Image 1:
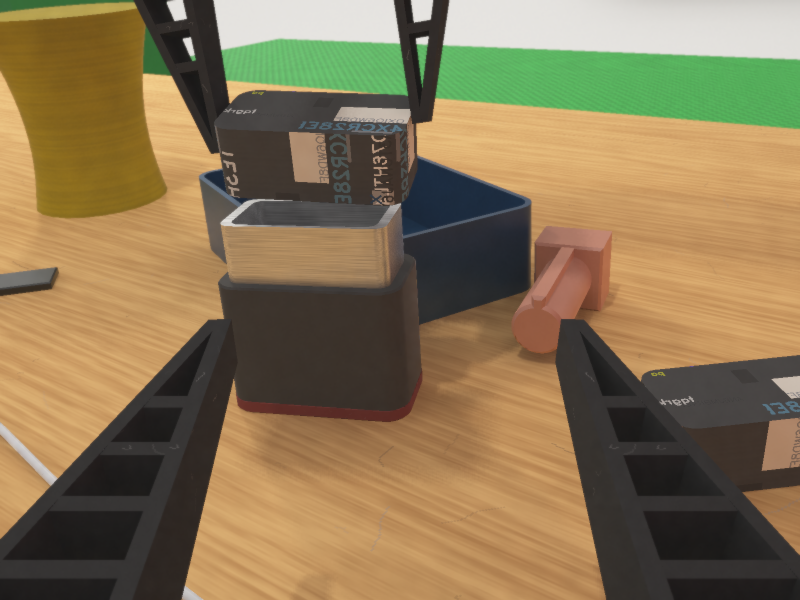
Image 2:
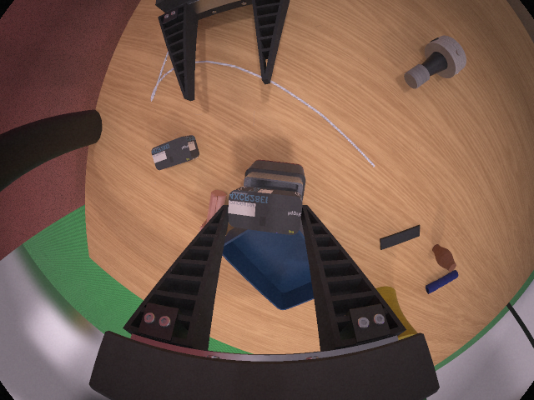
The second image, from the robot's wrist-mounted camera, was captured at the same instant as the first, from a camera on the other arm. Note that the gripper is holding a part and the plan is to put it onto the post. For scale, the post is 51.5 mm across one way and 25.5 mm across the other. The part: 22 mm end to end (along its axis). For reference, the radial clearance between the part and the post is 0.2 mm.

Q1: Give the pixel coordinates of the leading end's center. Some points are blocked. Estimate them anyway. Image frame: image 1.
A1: (323, 178)

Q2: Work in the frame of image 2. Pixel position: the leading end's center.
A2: (268, 206)

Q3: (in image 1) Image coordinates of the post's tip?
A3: (311, 213)

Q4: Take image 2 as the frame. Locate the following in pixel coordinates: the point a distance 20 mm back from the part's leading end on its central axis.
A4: (264, 212)

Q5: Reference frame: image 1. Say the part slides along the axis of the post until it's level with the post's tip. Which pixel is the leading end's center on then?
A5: (326, 204)

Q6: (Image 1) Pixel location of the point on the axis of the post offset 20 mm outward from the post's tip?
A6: (304, 148)

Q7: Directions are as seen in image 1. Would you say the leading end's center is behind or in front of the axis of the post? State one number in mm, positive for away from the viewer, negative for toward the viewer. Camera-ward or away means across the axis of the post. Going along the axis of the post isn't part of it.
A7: 7.7

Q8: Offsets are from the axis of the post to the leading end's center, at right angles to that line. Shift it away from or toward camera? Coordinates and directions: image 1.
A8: Toward

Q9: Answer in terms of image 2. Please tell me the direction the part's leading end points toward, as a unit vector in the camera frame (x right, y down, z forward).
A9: [0.16, -0.19, 0.97]

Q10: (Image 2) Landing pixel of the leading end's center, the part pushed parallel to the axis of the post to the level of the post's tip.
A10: (269, 202)

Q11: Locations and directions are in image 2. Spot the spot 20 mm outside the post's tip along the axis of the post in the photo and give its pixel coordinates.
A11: (269, 202)

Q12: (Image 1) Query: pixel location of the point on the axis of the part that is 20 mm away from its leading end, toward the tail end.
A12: (317, 117)

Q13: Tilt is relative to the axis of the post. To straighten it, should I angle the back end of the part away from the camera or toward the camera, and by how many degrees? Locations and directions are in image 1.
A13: Away from the camera, 11 degrees

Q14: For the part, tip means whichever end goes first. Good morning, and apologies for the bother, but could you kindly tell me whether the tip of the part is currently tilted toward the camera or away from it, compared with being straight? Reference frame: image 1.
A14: Away

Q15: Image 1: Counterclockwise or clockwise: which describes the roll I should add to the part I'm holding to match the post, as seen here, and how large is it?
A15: Clockwise, 2°.

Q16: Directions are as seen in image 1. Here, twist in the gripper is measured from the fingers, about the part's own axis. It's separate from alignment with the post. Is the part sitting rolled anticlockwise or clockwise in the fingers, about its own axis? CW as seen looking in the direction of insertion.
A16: Clockwise

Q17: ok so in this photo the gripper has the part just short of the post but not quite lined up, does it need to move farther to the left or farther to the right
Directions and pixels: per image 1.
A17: farther to the left

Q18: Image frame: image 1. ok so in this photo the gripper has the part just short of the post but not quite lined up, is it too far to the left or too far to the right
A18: too far to the right

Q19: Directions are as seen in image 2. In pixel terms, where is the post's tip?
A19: (272, 193)

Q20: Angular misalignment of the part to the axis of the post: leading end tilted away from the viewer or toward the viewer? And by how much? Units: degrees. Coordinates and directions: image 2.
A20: Away, 9 deg

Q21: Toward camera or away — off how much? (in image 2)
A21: 9.0 mm away from the camera.

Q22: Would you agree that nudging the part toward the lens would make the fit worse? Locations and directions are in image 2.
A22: No
